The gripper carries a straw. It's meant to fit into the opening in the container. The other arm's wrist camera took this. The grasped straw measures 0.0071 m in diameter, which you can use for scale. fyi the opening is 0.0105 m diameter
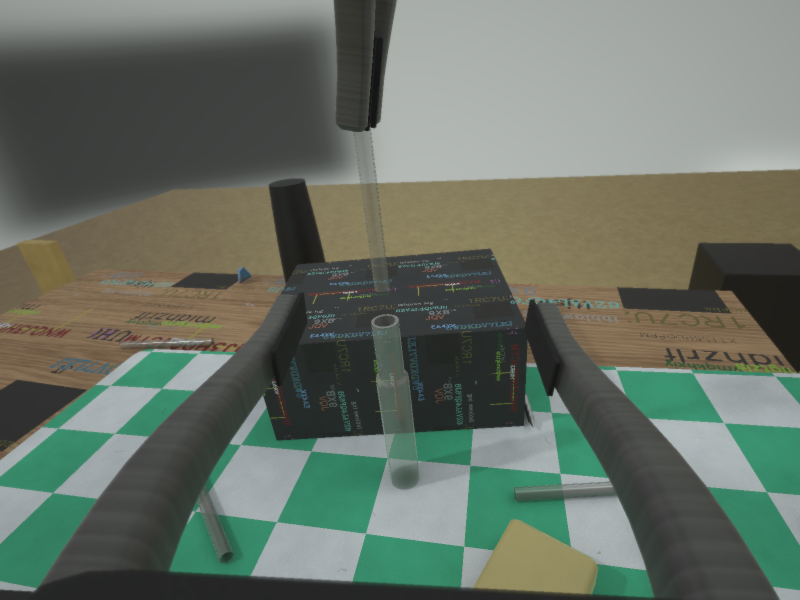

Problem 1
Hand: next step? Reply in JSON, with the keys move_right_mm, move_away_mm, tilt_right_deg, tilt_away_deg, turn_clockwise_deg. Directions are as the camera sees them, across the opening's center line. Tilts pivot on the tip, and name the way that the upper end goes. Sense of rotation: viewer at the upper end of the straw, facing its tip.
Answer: {"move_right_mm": -0.6, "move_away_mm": 0.3, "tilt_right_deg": 0, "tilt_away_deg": 0, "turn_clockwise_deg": 0}

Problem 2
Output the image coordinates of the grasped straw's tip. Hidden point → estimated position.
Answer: (382, 288)

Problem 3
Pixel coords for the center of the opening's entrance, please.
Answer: (384, 321)

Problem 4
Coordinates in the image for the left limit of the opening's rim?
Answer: (374, 322)

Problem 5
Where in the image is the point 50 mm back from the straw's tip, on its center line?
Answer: (368, 179)

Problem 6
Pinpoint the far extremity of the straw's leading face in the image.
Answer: (381, 285)

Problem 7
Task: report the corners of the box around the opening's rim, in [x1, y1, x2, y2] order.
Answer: [374, 315, 395, 326]

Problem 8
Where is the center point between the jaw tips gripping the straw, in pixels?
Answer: (358, 127)

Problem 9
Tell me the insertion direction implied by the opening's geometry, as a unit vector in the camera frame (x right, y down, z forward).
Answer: [0.10, 0.89, 0.45]

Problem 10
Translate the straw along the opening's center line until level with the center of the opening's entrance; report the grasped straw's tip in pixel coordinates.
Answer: (386, 321)

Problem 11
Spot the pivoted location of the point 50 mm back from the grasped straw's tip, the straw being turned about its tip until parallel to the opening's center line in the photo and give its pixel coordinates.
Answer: (368, 179)

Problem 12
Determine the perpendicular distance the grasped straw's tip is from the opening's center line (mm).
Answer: 1 mm
